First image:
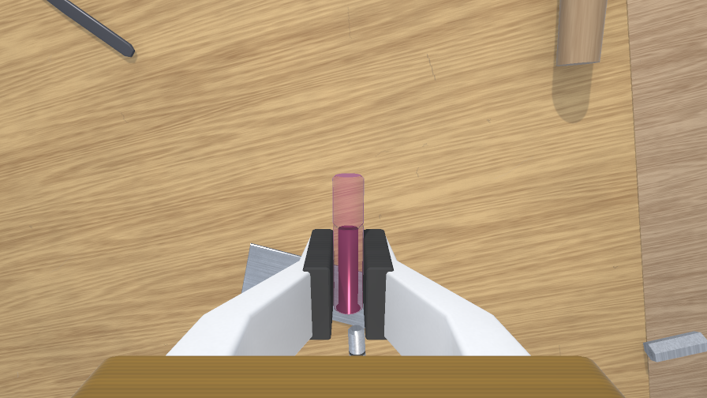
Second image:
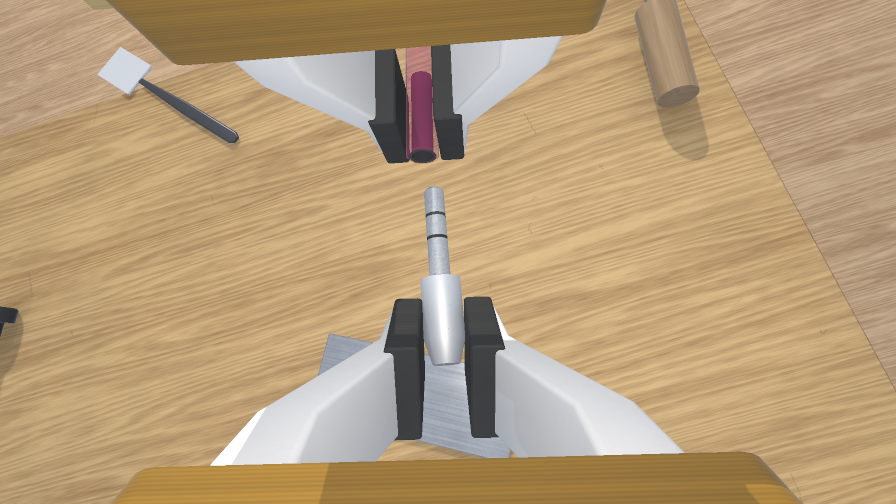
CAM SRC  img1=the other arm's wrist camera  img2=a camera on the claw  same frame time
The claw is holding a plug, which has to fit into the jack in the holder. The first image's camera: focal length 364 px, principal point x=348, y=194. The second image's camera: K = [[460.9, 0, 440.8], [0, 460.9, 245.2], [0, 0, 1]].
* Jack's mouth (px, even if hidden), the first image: x=348, y=307
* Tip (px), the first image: x=356, y=328
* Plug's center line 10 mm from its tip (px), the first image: x=357, y=351
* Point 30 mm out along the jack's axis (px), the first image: x=348, y=379
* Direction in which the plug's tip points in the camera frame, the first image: [-0.05, -0.98, -0.19]
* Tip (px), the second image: x=433, y=189
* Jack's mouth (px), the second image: x=422, y=156
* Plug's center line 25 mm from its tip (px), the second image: x=439, y=263
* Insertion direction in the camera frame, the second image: [-0.03, -0.95, 0.30]
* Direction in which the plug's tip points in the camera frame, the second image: [-0.07, -0.94, 0.33]
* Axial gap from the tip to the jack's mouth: 10.4 mm
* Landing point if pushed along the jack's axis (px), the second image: x=432, y=160
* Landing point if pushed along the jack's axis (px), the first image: x=356, y=302
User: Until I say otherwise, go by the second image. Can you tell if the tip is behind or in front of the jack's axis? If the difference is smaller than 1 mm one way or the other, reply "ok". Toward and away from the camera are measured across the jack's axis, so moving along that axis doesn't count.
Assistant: Behind
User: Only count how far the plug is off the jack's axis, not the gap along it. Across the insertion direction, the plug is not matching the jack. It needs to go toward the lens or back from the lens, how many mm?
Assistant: Toward the lens, 2.8 mm.
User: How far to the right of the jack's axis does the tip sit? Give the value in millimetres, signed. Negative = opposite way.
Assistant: 3.3
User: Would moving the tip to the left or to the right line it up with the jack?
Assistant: Left
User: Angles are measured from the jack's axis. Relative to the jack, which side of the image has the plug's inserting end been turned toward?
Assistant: Left
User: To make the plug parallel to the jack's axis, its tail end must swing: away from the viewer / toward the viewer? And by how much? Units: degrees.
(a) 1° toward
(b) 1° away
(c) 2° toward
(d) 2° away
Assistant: d
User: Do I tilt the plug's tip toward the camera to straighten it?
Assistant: Yes.
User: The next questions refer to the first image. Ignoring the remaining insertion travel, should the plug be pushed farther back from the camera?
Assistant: No.
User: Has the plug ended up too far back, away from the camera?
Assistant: Yes
